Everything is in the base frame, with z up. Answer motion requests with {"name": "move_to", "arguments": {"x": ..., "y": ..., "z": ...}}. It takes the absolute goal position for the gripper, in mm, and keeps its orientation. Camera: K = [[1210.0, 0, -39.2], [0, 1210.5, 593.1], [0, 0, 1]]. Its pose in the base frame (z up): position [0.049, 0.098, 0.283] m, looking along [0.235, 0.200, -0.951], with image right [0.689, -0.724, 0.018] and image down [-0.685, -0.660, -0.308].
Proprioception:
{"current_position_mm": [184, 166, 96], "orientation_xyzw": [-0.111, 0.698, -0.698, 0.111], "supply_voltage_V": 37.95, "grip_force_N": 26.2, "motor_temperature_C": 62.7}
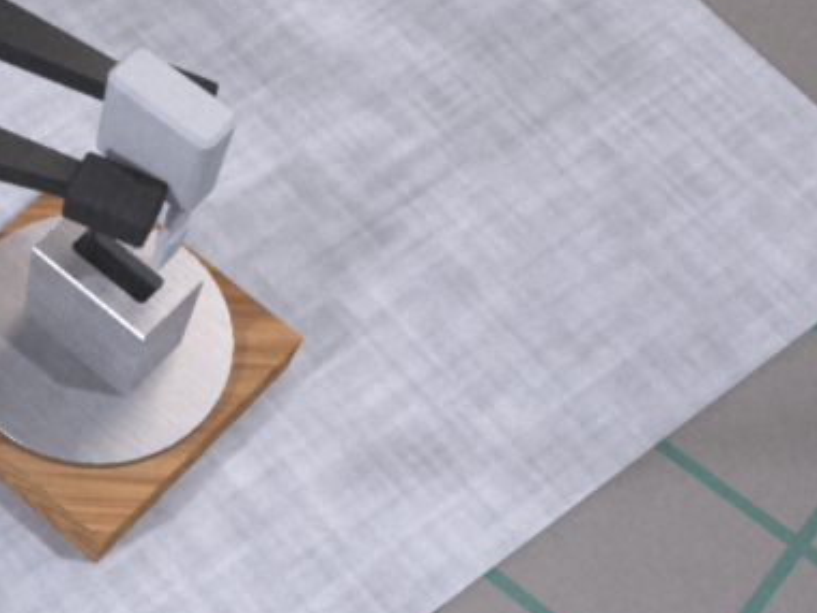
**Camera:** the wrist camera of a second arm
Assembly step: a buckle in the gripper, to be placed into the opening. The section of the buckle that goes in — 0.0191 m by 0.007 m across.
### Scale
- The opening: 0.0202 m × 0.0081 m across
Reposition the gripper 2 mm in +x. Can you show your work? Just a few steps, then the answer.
Now at [184, 166, 96]
Move by [2, 0, 0]
x: 184 + 2 = 186
y: 166 + 0 = 166
z: 96 + 0 = 96
Final answer: {"name": "move_to", "arguments": {"x": 186, "y": 166, "z": 96}}

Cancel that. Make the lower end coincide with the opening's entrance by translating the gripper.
{"name": "move_to", "arguments": {"x": 180, "y": 166, "z": 90}}
